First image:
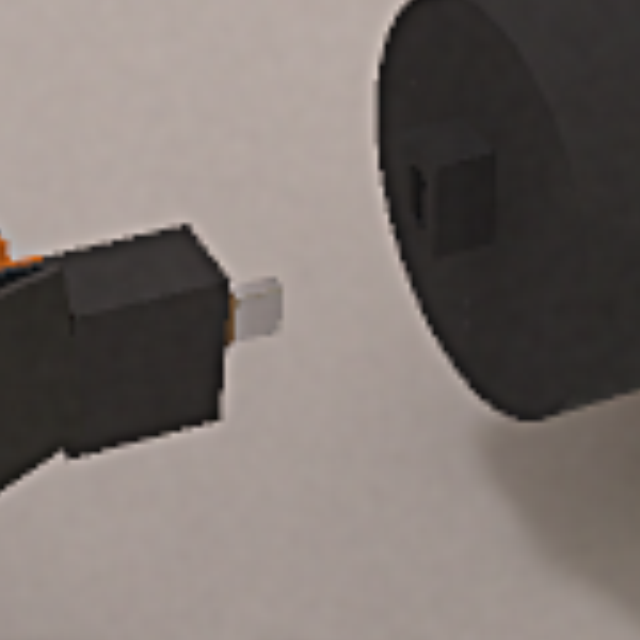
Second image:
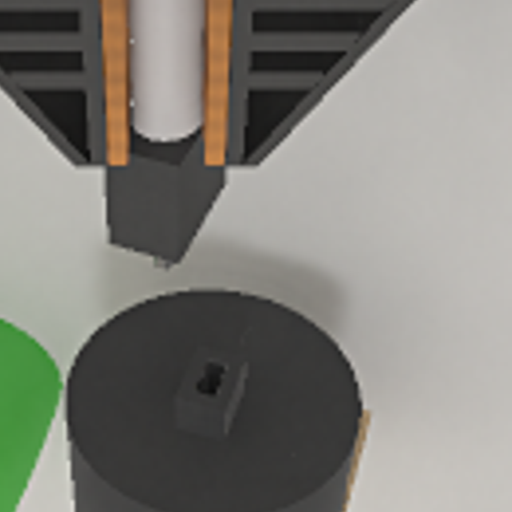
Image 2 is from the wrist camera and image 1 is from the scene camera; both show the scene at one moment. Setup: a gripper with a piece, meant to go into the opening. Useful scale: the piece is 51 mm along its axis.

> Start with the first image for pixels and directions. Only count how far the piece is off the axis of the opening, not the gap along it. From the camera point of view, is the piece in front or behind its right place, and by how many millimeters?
In front, 4 mm
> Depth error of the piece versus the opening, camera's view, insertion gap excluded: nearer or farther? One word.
nearer
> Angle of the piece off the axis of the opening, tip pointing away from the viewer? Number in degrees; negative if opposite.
+1
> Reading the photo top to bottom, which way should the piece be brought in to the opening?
Toward the top
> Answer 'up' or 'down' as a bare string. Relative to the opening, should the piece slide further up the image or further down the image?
up
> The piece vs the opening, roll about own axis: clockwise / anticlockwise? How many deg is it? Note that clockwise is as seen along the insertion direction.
clockwise, 3°
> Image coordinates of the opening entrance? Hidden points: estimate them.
(416, 195)
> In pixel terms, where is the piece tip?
(277, 304)
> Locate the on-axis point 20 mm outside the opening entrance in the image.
(216, 248)
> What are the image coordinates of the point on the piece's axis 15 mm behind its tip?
(118, 343)
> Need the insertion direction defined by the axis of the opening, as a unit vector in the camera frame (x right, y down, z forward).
[0.88, -0.18, 0.44]
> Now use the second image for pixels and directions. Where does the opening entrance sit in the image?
(211, 377)
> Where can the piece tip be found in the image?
(169, 255)
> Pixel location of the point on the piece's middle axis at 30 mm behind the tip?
(167, 46)
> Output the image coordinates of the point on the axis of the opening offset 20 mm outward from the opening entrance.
(217, 266)
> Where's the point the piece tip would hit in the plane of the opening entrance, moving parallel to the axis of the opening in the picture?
(168, 350)
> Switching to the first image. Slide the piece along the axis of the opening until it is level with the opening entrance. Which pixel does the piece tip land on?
(452, 256)
